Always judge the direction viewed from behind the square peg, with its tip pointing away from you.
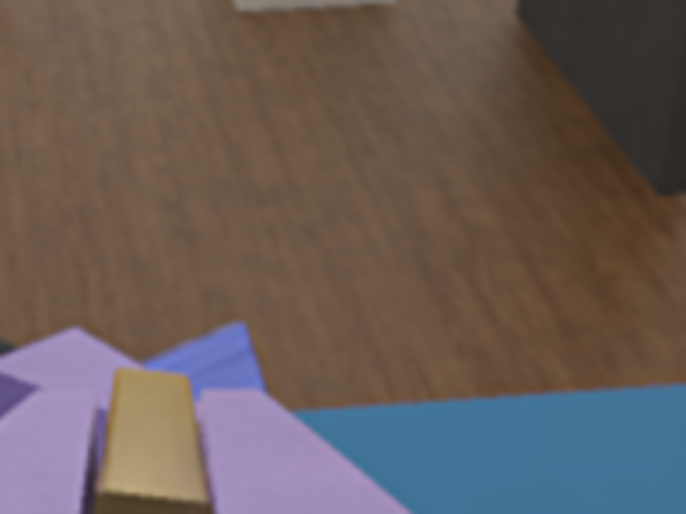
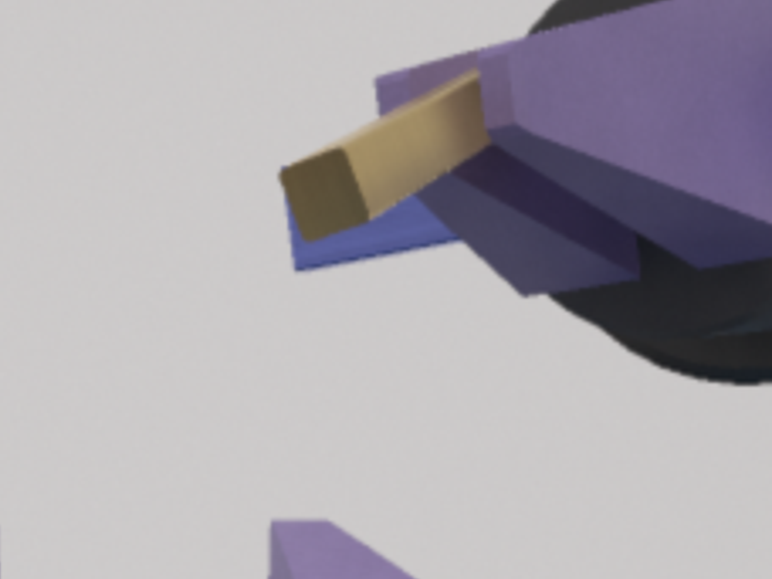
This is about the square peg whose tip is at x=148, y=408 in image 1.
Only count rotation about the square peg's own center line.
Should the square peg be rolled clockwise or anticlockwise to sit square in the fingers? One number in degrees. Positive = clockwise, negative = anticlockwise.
-7
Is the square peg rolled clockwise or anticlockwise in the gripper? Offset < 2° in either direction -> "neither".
clockwise
